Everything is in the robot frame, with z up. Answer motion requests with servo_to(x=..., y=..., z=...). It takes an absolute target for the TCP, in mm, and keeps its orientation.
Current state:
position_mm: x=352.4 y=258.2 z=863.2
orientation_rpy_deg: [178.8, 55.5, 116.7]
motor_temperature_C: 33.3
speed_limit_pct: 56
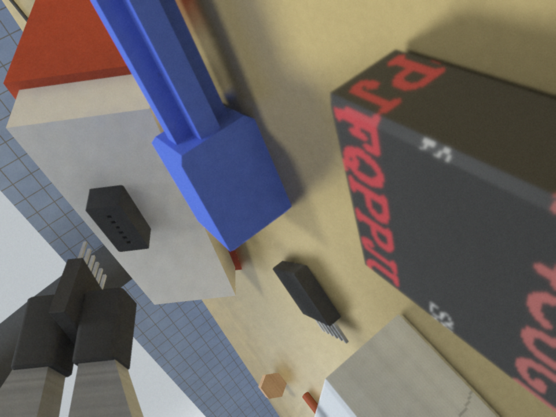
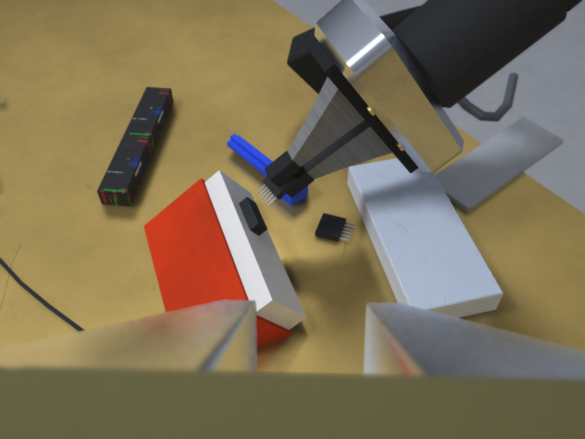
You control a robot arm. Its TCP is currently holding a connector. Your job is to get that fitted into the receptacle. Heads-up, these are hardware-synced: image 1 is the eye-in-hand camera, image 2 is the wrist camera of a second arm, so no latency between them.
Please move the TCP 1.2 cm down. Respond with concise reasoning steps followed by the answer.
Now at x=352.4 y=258.2 z=863.2
Move by x=0.0 y=0.0 z=-12.0
x: 352.4 + 0.0 = 352.4
y: 258.2 + 0.0 = 258.2
z: 863.2 - 12.0 = 851.2
So: servo_to(x=352.4, y=258.2, z=851.2)
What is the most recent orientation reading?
[178.8, 55.5, 116.7]
